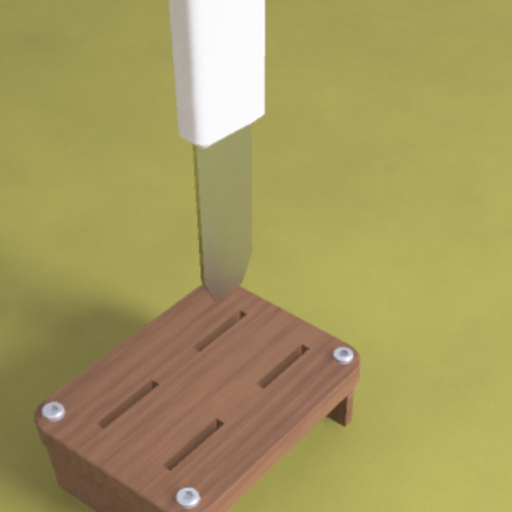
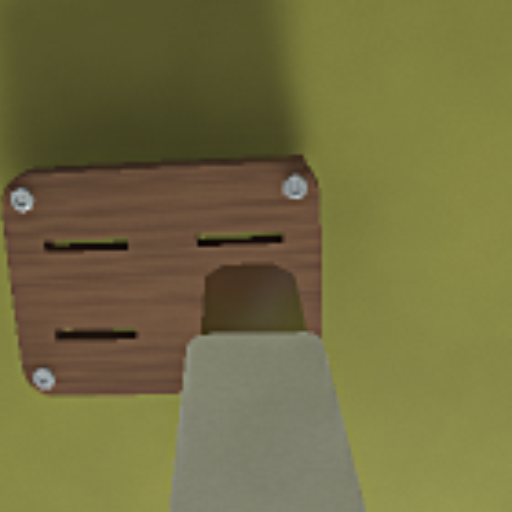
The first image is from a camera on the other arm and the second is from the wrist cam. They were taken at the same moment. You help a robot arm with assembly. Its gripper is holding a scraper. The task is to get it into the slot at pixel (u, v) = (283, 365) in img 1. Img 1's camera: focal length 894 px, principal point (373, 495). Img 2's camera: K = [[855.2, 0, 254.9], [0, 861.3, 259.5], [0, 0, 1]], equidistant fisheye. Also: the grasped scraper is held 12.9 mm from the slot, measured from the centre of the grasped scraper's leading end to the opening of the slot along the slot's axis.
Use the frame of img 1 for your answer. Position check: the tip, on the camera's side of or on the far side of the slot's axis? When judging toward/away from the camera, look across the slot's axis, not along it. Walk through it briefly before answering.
Img 1: tip at (228, 291), slot at (283, 365)
Img 2: tip at (249, 265), slot at (244, 330)
Let g be the gap along the axis, d the offset away from img 1's camera, and s the offset to the right in img 1
s ≈ -13.4 mm
In img 1 it looks 18.6 mm out along the axis: 0.72 g + 0.69 d + 0.03 s = 18.6
In img 2 it looks -13.2 mm out along the axis: 0.37 g - 0.65 d + 0.67 s = -13.2
Solving: g = 13.0 mm, d = 13.9 mm
Final answer: far side
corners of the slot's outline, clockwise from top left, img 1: (255, 383), (301, 343), (309, 348), (263, 388)
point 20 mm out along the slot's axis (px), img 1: (282, 305)
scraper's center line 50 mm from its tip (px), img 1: (221, 104)
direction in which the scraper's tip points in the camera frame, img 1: [-0.10, 0.62, 0.78]
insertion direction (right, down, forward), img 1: [-0.07, 0.62, 0.78]
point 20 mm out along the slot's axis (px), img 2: (243, 366)
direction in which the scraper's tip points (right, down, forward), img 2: [-0.03, -0.31, 0.95]
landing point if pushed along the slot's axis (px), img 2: (249, 247)
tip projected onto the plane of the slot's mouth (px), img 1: (230, 330)
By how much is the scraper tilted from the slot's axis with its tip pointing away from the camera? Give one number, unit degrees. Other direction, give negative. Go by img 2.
-1
